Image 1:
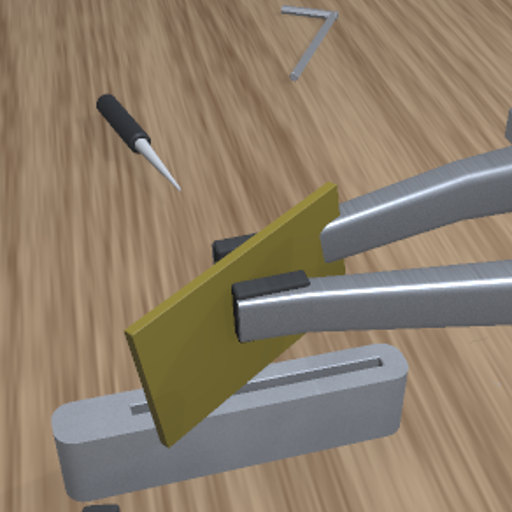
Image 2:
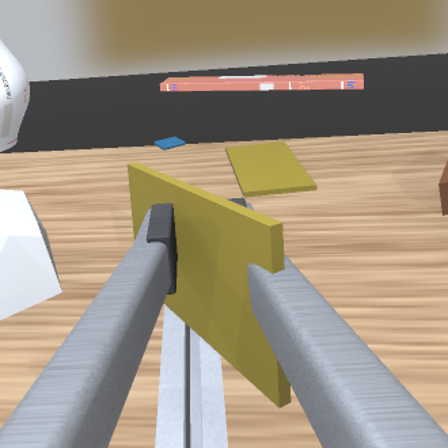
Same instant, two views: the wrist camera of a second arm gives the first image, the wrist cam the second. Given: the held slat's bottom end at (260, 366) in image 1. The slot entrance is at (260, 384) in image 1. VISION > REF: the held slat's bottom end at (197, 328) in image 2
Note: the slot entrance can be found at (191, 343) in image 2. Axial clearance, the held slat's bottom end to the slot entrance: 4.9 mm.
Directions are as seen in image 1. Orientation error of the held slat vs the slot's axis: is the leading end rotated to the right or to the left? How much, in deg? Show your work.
Leading end at (260, 366)
30 mm back along its center line: (243, 279)
If it were straight, that would be at (261, 276)
The difference has a component of 17.4 px to the left
At about 4.07 px/mm, that's 17.4 / 4.07 = 4.3 mm
Its back end leans asin(4.3 / 30) = 8° that way, so its leading end points to the right
Final answer: right, 8°

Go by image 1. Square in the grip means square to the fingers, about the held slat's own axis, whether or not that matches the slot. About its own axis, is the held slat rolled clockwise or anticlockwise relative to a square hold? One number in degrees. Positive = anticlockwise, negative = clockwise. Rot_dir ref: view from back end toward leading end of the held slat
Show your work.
Across its leading end, its midline runs from (164, 446) to (344, 296)
Square in the fingers, that would run from (134, 404) to (382, 329)
So it's rolled about 30° anticlockwise
Final answer: 30

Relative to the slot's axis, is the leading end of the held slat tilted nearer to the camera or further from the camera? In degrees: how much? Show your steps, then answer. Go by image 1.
If it were straight, the held slat would be seen about 48° from end-on
It's seen about 46° from end-on
Its back end leans 48 - 46 = 2° nearer to the camera, so its leading end points further from the camera
Final answer: further, 2°

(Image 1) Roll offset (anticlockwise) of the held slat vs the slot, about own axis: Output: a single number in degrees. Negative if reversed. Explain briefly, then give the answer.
Across its leading end, its midline runs from (164, 446) to (344, 296)
Matched to the slot, that would run from (134, 404) to (382, 329)
So it's rolled about 30° anticlockwise
Final answer: 30

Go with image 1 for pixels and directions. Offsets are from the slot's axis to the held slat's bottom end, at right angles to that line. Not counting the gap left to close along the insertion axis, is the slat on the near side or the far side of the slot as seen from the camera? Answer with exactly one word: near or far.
far

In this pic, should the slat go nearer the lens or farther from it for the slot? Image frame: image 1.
Nearer
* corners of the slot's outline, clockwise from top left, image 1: (130, 405), (379, 356), (383, 364), (132, 414)
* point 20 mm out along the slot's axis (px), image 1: (261, 327)
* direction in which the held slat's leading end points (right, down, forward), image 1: [0.12, 0.72, 0.68]
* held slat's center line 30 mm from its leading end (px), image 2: (189, 218)
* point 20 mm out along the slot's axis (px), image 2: (185, 277)
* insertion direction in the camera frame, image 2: [0.09, 0.95, 0.29]
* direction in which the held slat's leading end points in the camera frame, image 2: [0.08, 0.99, 0.15]
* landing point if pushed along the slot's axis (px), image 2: (198, 344)
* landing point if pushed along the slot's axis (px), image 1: (260, 379)

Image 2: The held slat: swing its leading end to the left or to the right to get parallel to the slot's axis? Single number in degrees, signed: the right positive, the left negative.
1
